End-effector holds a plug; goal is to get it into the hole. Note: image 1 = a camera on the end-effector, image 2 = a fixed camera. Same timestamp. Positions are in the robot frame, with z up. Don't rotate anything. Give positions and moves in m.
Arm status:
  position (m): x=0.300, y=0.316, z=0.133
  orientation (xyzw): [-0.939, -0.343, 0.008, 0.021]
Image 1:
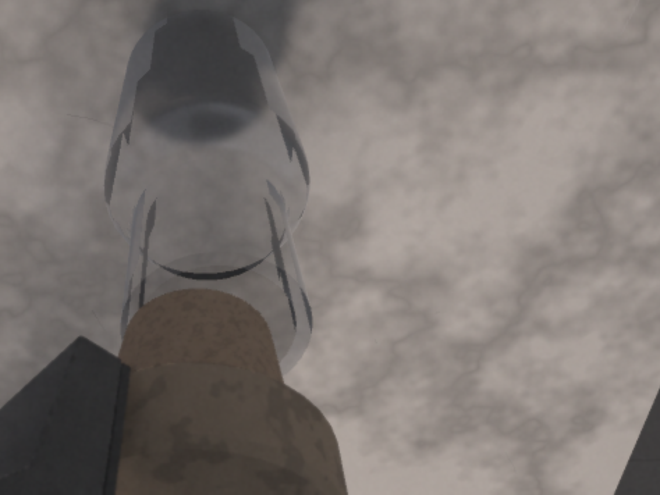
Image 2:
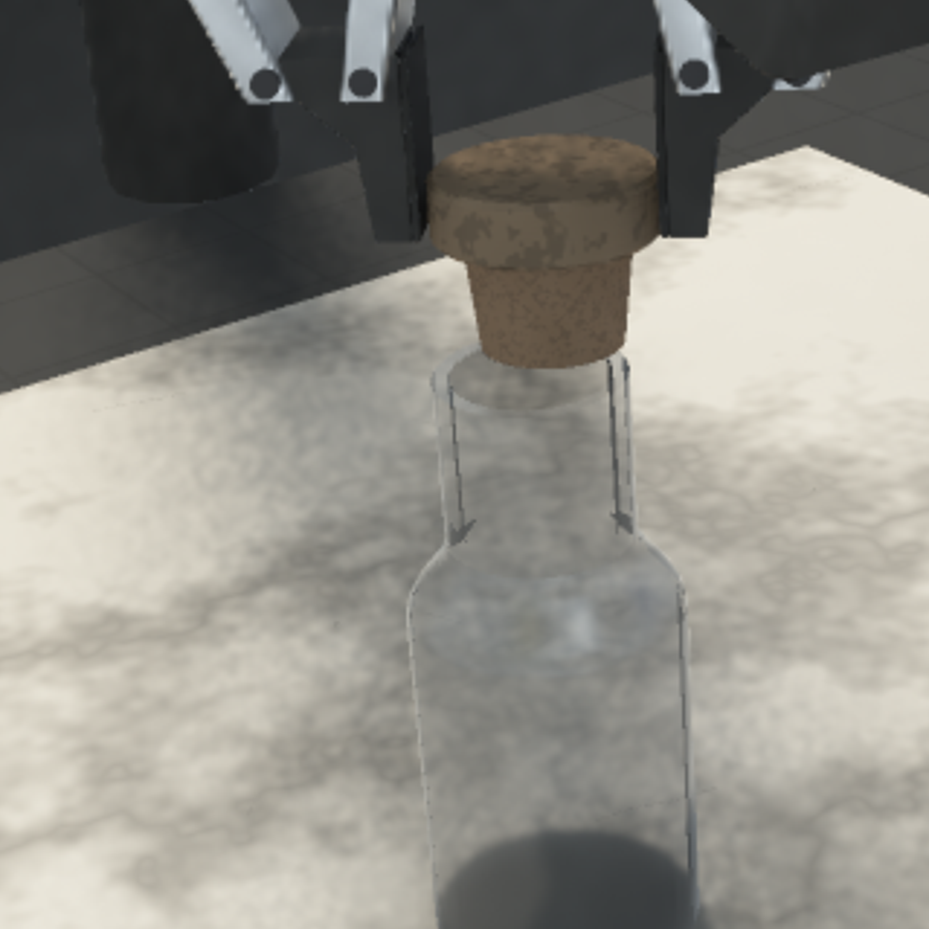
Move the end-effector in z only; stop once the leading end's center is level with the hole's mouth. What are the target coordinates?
x=0.300, y=0.316, z=0.128
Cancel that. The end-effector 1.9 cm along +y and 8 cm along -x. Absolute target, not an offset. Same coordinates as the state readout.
x=0.220, y=0.335, z=0.133
